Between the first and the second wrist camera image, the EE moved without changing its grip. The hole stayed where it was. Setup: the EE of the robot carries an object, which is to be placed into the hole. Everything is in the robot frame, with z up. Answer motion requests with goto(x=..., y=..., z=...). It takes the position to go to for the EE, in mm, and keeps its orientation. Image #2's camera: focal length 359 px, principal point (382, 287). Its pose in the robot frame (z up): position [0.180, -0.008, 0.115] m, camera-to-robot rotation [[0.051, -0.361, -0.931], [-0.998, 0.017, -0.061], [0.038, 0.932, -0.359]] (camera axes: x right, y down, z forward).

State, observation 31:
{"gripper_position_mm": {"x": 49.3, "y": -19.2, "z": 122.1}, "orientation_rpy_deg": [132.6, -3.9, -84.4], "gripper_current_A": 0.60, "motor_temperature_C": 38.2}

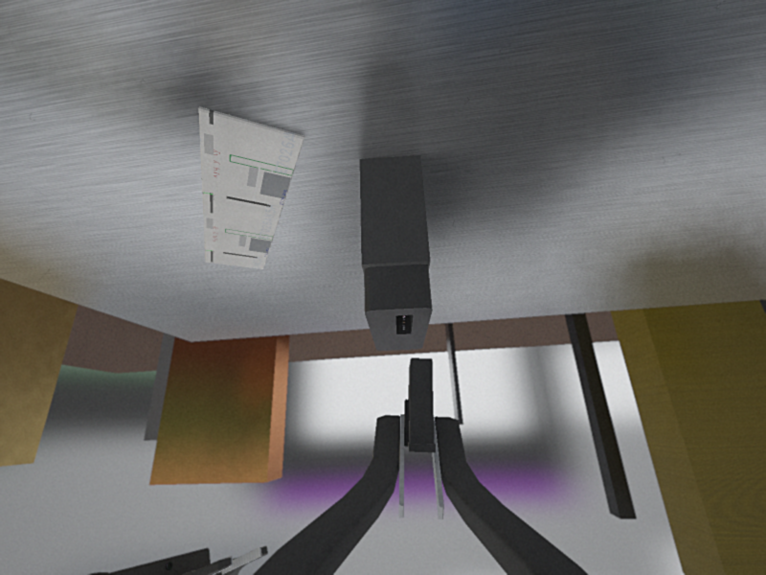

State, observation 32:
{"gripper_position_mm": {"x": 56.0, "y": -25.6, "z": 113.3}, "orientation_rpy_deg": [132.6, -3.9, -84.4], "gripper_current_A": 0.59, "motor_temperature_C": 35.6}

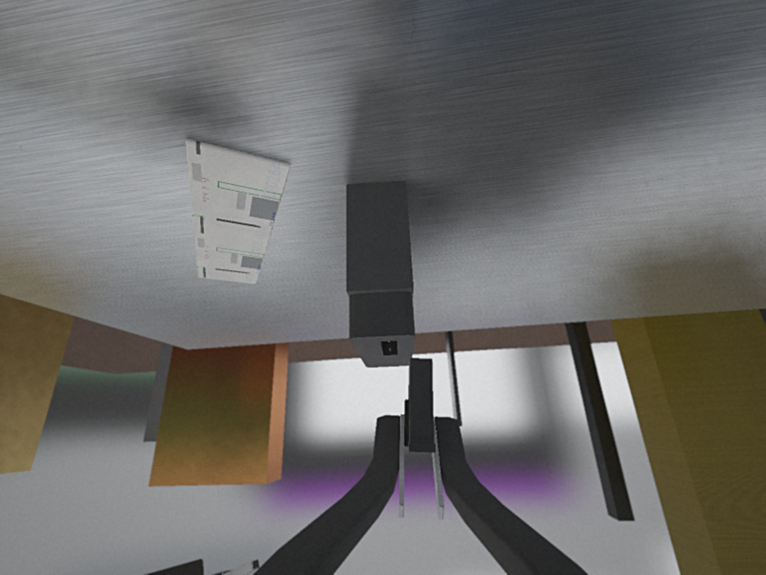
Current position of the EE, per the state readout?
{"x": 56.0, "y": -25.6, "z": 113.3}
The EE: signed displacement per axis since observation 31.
{"x": 6.7, "y": -6.4, "z": -8.8}
